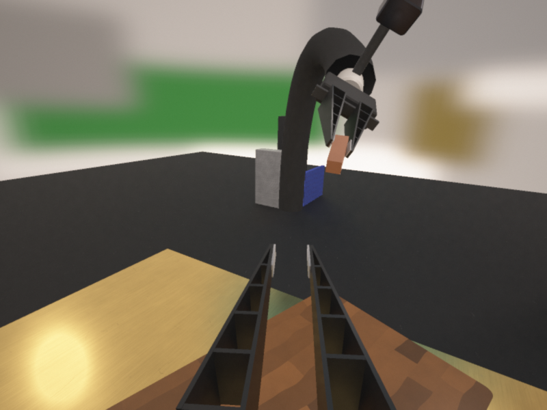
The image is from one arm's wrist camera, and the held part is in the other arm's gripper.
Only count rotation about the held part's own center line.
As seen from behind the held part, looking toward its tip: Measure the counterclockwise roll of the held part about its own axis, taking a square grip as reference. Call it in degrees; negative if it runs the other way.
-25.5

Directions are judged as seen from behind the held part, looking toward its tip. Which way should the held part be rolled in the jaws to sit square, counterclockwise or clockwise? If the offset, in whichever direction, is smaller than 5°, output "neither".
Counterclockwise
